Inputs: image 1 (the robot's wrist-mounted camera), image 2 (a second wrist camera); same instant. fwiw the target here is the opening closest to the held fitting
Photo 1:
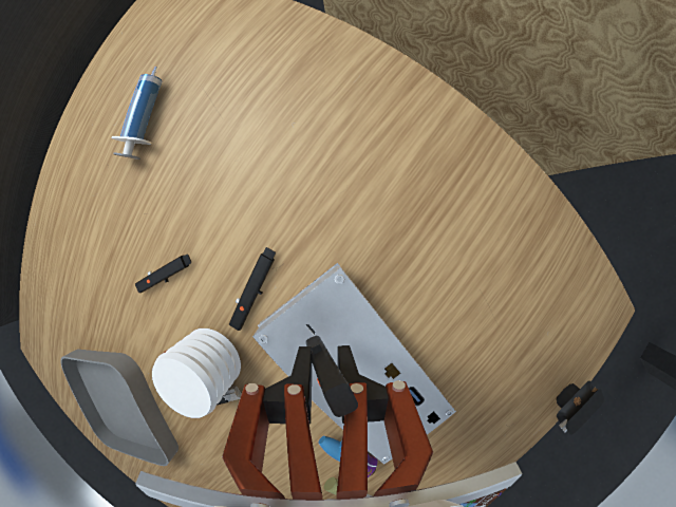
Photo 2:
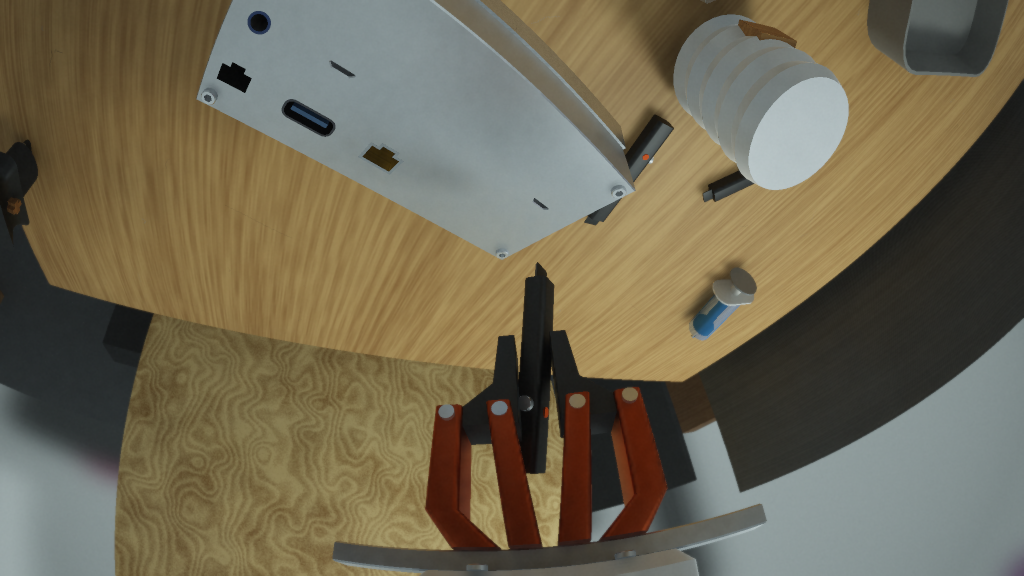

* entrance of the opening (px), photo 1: (311, 329)
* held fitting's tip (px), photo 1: (314, 343)
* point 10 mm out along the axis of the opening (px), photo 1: (310, 333)
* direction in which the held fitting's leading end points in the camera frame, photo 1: [-0.20, 0.07, 0.98]
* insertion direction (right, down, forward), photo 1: [-0.09, -0.01, 1.00]
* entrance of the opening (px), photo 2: (540, 204)
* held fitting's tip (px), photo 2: (540, 267)
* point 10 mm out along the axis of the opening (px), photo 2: (541, 223)
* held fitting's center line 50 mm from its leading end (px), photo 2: (533, 404)
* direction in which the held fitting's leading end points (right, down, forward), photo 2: [0.07, -0.91, 0.40]
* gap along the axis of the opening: 29.7 mm
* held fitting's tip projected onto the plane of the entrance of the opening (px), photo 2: (535, 205)
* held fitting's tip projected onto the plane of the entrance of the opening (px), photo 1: (313, 328)

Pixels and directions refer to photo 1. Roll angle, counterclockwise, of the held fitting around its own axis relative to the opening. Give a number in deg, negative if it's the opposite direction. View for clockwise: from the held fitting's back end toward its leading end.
-15.8

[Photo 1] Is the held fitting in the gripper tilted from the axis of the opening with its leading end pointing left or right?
left

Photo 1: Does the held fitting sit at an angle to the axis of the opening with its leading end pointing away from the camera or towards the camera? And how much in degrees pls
away, 4.5°

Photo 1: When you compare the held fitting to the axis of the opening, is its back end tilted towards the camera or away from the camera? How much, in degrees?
towards, 4.5°
